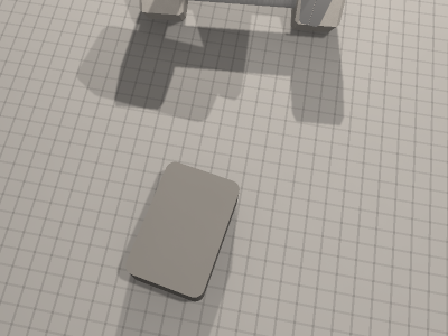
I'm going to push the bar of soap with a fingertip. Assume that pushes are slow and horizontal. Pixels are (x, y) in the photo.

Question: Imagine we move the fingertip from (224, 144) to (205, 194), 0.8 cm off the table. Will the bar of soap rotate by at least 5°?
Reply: No.
